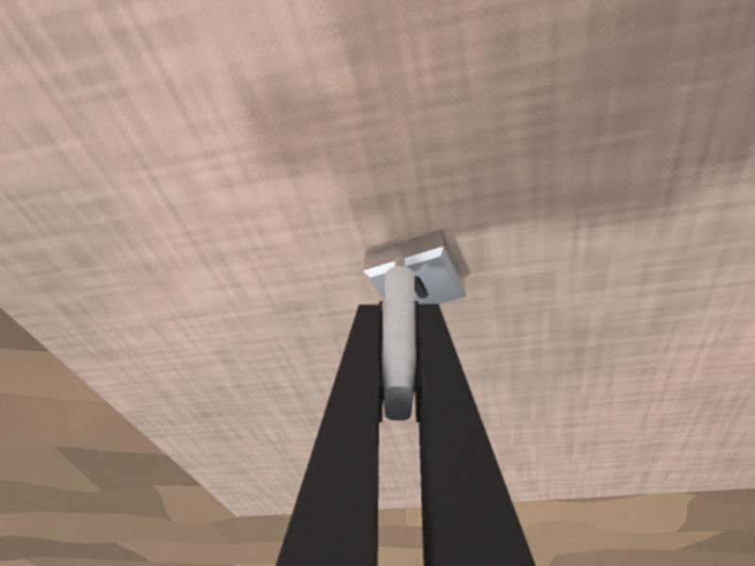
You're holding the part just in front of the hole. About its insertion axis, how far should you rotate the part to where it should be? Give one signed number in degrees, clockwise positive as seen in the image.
-23°
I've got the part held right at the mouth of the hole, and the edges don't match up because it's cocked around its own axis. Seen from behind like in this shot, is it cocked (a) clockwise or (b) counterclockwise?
a
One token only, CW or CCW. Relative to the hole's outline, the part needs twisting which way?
CCW
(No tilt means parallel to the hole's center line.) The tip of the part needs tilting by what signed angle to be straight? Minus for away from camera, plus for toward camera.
+2°
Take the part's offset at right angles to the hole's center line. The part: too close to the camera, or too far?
Too close
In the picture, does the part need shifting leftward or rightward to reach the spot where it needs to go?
It needs shifting rightward.
